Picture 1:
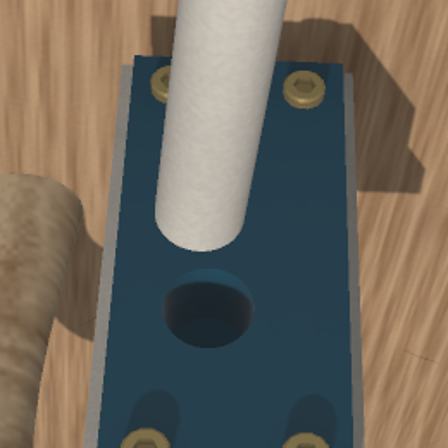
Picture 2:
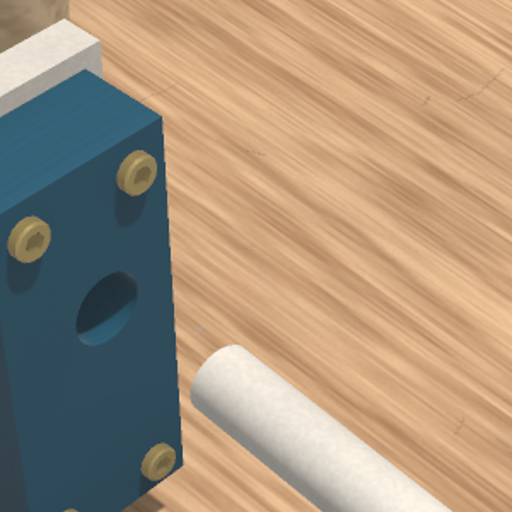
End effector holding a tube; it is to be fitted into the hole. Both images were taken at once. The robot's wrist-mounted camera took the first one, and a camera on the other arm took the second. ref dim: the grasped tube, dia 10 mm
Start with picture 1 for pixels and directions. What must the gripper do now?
Tilt the tube's tail end 4° left, pivoting on its tip. Move the tube 1.3 mm right. Then guide it straight in.
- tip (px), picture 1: (199, 212)
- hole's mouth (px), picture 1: (208, 307)
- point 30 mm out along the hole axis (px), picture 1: (212, 160)
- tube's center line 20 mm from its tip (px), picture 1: (217, 101)
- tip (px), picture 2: (219, 378)
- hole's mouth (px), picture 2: (107, 308)
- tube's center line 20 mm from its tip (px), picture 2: (325, 462)
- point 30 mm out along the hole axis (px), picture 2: (270, 420)
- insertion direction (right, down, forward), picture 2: [-0.75, -0.52, 0.39]
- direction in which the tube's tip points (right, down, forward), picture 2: [-0.70, -0.57, 0.43]
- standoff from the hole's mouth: 19.7 mm
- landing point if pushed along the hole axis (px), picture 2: (114, 306)
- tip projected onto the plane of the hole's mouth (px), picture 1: (197, 304)
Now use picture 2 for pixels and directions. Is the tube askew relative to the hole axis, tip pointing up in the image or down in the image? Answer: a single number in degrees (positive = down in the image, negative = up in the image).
-4
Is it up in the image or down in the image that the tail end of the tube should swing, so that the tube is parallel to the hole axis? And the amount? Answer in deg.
4° up
